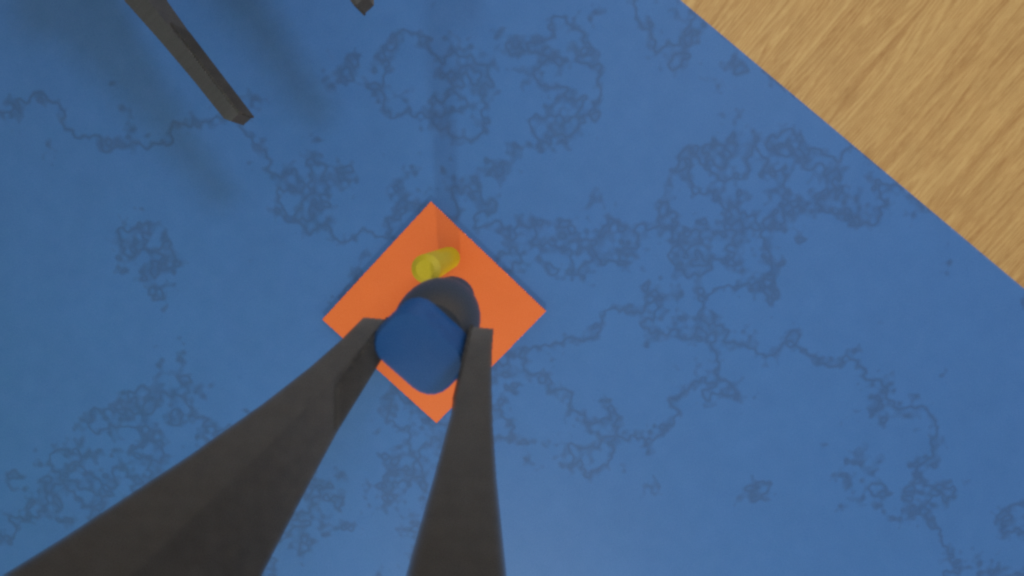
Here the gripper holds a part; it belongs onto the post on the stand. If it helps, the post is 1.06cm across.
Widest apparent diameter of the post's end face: 19 px
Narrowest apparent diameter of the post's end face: 18 px
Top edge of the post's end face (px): (424,260)
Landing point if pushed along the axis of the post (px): (453,296)
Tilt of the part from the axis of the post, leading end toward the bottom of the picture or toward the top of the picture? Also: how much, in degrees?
Up, 4 deg
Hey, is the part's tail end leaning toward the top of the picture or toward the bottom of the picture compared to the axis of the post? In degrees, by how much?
Down, 4 deg
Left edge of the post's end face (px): (415,269)
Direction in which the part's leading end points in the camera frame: [0.01, -0.19, 0.98]
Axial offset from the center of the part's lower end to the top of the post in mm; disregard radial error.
Hard to tell from nearly end-on: roughly 0 to 6 mm. A look from the side would settle it.
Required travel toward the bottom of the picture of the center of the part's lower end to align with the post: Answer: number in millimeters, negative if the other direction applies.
-10
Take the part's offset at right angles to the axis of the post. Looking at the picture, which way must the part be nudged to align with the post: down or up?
Up
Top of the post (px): (424,269)
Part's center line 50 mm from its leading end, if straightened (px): (427,326)
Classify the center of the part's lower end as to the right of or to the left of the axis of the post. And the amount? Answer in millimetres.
Right, 10 mm
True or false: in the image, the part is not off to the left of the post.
True
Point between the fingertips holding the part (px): (429,336)
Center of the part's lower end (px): (452,297)
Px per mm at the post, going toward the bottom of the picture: 2.8
